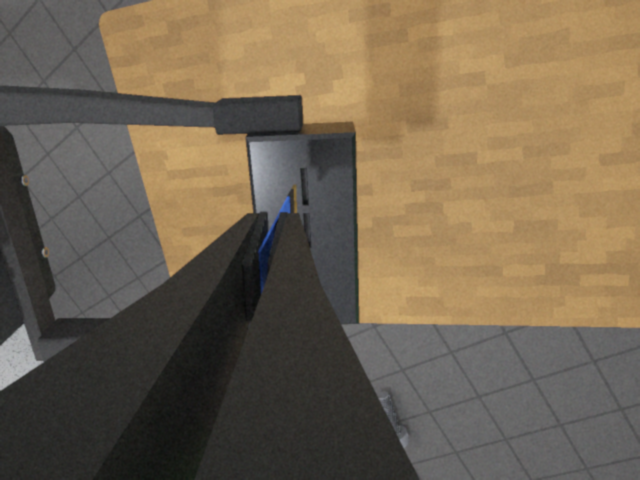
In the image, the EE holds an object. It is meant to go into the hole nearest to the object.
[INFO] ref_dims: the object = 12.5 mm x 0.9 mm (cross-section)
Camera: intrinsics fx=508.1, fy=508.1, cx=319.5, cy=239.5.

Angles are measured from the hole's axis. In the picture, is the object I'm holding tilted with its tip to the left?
No
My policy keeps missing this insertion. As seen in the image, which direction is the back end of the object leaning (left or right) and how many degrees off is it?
Left, 7 degrees
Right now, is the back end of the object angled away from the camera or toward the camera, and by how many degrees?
Away from the camera, 4 degrees
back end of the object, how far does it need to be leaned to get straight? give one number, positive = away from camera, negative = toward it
-4°
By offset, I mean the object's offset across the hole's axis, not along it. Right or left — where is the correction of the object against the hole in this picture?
Right
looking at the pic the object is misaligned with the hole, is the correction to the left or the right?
to the right
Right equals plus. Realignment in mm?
2.2 mm
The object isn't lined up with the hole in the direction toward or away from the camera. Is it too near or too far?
Too near
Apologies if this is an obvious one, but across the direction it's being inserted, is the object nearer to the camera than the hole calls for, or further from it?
nearer
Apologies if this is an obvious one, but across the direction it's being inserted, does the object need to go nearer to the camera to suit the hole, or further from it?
further
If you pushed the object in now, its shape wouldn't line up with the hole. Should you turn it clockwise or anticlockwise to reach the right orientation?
Turn it anticlockwise.
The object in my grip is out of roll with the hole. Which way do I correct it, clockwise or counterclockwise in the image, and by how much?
Counterclockwise, by 3°.
